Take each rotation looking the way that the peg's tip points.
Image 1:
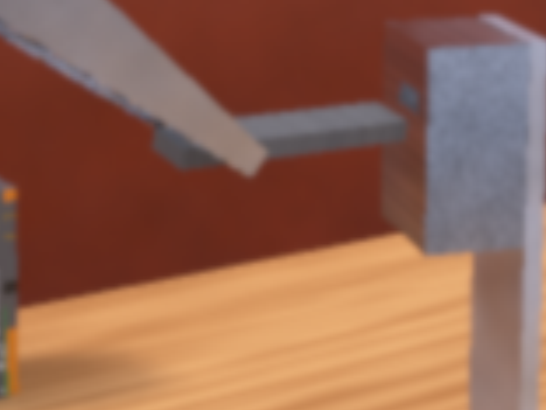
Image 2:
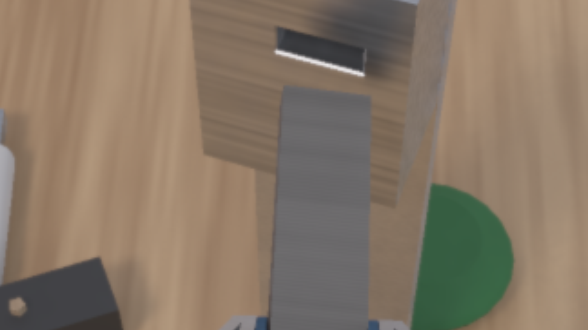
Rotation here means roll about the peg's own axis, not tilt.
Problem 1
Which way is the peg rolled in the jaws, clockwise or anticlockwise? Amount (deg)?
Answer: 8 deg clockwise
